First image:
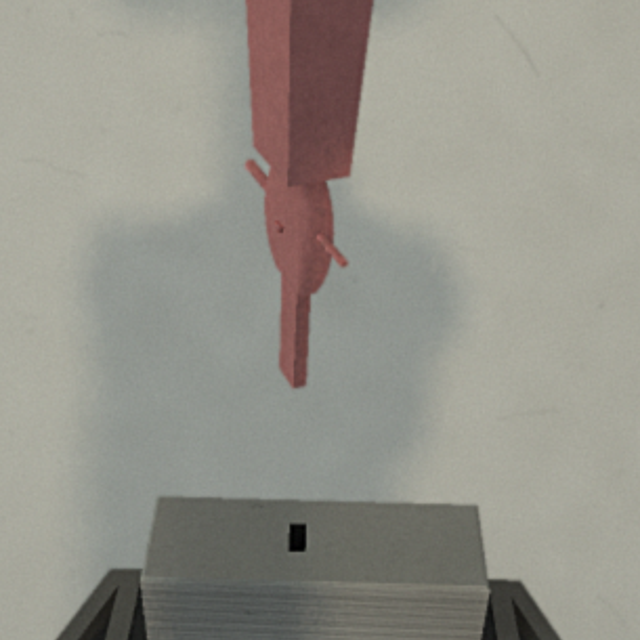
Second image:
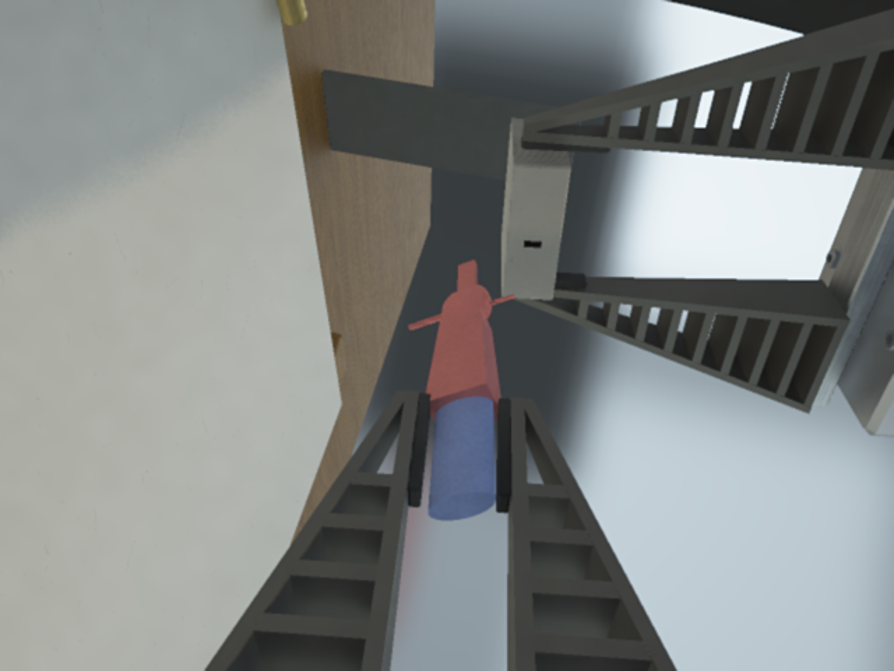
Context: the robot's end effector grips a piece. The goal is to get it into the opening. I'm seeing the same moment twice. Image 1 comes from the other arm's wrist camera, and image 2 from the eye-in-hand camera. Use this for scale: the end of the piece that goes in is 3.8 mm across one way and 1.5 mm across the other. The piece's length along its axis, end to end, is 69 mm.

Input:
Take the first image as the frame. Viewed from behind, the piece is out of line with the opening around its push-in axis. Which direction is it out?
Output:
Counterclockwise
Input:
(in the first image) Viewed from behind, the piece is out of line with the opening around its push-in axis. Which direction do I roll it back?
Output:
Clockwise
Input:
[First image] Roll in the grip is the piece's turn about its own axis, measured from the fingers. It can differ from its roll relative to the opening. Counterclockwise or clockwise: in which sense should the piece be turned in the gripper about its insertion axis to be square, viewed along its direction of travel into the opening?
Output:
Clockwise
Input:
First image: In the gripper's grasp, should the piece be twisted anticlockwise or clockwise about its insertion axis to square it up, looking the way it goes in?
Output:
Clockwise
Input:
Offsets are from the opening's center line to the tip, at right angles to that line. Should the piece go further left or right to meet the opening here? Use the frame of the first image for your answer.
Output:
right
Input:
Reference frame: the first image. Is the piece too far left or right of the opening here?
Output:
left
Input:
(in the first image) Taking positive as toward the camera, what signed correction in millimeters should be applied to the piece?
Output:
+14.2 mm
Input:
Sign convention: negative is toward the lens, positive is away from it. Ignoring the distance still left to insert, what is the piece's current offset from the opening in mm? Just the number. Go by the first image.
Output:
14.2
